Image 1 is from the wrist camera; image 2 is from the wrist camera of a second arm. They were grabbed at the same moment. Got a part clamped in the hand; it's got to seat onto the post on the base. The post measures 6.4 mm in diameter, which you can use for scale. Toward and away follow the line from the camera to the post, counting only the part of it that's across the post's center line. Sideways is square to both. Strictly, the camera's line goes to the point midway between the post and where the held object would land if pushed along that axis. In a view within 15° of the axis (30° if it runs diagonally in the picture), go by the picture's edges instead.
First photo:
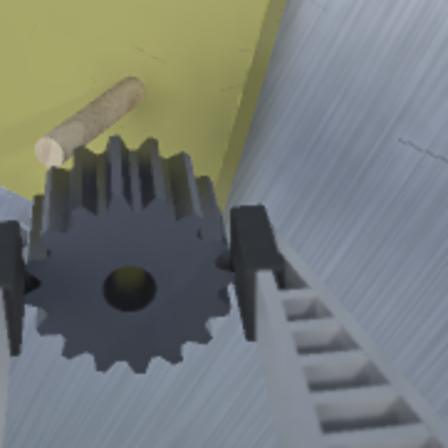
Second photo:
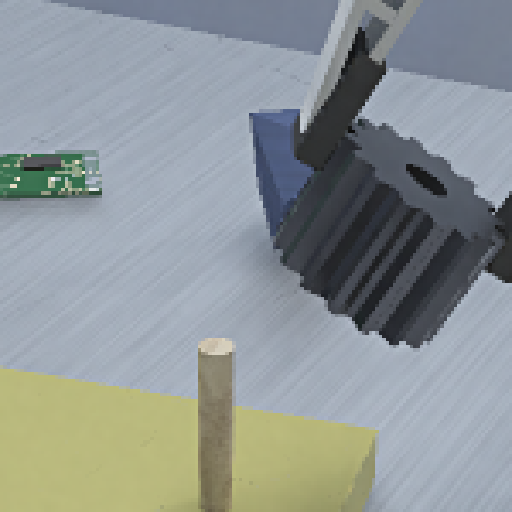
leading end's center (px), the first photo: (125, 221)
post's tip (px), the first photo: (49, 152)
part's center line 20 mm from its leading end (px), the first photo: (129, 284)
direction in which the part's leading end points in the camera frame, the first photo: [-0.01, -0.34, 0.94]
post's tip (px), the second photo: (216, 346)
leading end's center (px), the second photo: (353, 285)
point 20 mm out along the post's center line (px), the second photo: (216, 239)
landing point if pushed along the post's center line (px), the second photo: (349, 355)
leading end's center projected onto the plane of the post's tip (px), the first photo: (161, 188)
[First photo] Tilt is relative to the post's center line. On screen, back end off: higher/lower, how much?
Lower, 20°
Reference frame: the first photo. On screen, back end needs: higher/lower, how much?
Higher, 20°
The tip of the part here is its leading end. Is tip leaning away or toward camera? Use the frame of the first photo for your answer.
away
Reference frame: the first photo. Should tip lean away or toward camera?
toward
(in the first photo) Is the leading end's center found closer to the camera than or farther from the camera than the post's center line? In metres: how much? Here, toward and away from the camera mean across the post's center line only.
closer, 0.0150 m
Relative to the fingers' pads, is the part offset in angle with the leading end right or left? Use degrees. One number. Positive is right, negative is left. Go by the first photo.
0
